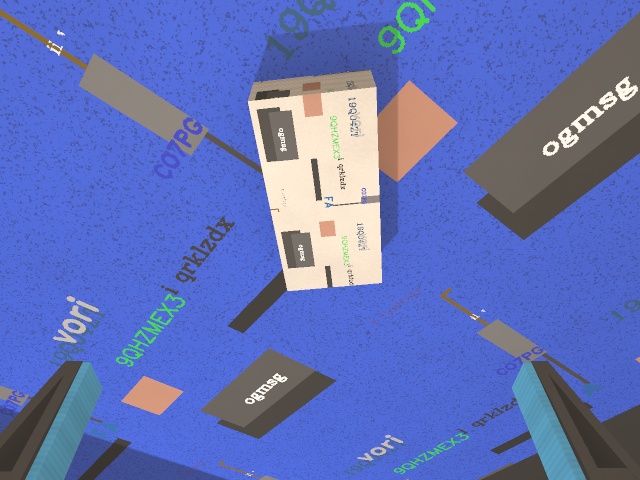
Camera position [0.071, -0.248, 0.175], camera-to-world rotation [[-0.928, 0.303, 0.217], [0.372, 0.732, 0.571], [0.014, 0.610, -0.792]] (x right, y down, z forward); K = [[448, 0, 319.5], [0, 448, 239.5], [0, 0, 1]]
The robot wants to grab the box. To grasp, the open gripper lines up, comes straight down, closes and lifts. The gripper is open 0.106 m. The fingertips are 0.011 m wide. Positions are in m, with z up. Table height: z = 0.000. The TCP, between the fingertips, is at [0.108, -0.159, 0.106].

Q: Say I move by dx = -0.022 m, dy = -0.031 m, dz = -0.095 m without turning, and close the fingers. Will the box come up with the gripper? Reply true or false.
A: true

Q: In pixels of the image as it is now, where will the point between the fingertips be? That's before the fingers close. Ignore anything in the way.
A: [332, 97]

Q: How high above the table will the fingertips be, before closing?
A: 0.011 m

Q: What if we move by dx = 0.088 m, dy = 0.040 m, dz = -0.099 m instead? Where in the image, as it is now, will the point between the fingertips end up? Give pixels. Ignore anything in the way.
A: [184, 296]

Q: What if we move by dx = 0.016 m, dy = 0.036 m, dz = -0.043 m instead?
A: [308, 341]
